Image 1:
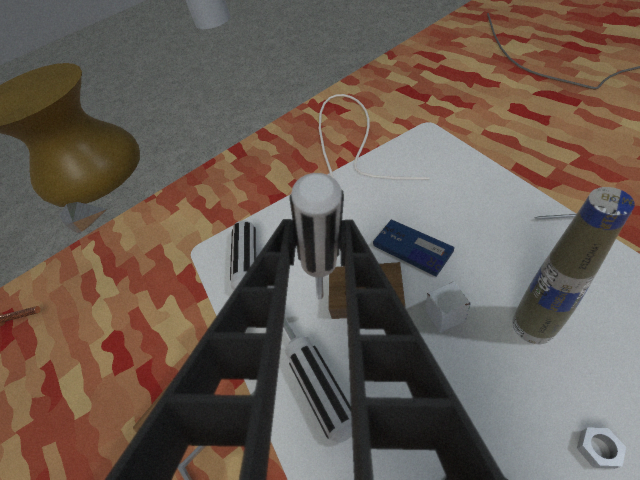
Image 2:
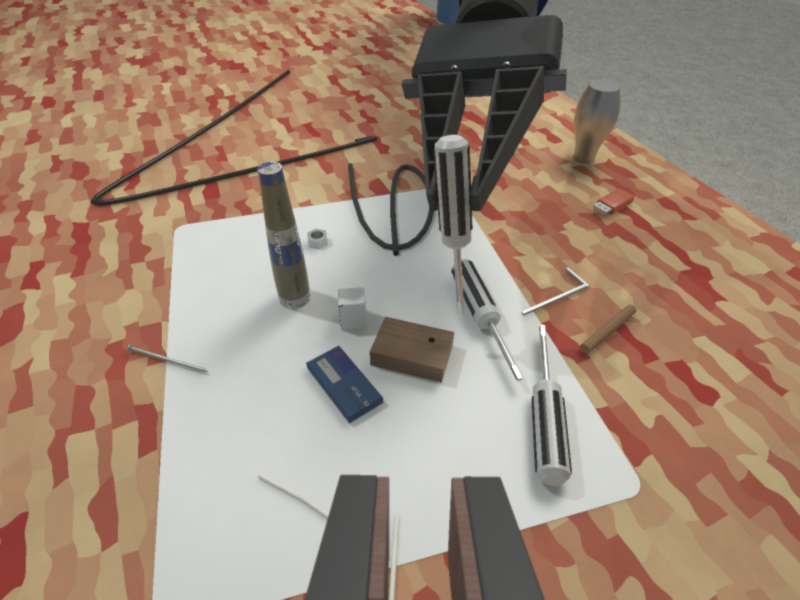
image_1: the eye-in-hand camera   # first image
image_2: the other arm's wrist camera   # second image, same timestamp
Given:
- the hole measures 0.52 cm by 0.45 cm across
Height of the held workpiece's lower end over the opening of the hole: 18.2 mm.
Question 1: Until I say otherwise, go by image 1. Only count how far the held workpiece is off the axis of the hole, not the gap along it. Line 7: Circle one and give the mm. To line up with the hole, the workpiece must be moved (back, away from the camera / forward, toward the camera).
Back, away from the camera, 7.6 mm
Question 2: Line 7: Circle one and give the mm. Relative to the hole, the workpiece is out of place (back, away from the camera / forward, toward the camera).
Forward, toward the camera, 7.6 mm
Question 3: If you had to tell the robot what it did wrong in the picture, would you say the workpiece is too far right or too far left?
I'd say it's too far left.
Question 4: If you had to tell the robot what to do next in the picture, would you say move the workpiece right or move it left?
I'd say move it right.
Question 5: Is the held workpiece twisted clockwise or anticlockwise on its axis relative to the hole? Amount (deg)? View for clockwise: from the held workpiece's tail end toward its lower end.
Can't tell exactly from this view: somewhere between 27° clockwise and 14° anticlockwise. I'd look again from closer, or from another side.
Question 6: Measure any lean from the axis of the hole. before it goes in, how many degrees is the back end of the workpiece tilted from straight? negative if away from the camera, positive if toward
+12°
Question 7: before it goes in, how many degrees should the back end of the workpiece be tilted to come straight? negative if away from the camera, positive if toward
-12°
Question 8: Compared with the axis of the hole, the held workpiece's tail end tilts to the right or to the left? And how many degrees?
Right, 7°
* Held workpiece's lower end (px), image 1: (319, 296)
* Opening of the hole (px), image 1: (348, 292)
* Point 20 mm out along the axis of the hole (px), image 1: (344, 276)
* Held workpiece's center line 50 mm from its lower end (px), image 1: (318, 262)
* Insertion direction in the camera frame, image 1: [0.18, 0.61, 0.77]
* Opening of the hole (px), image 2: (431, 340)
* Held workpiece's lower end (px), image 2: (460, 313)
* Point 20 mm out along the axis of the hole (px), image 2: (433, 319)
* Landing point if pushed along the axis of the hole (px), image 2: (458, 332)
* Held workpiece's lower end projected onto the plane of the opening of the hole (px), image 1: (324, 310)
